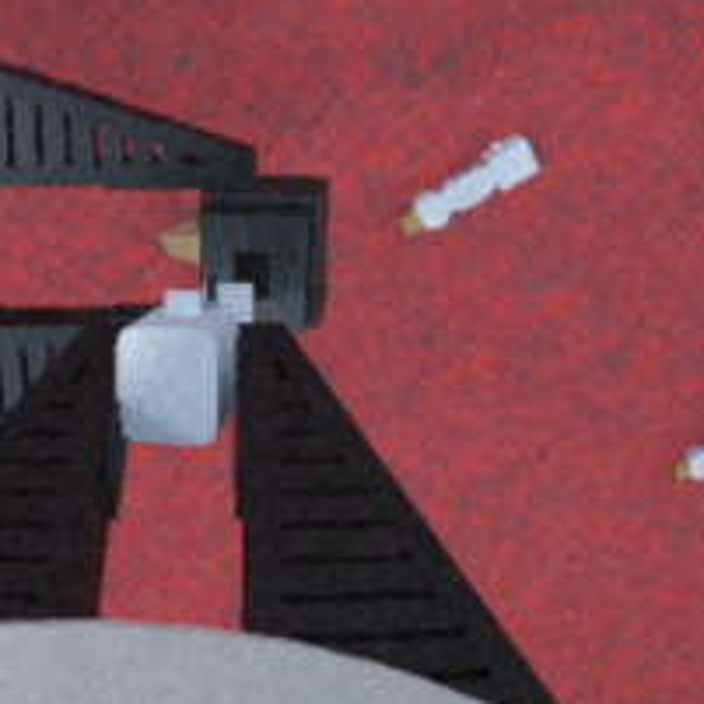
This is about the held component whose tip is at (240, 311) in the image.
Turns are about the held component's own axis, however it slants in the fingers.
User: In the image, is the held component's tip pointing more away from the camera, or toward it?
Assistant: Away
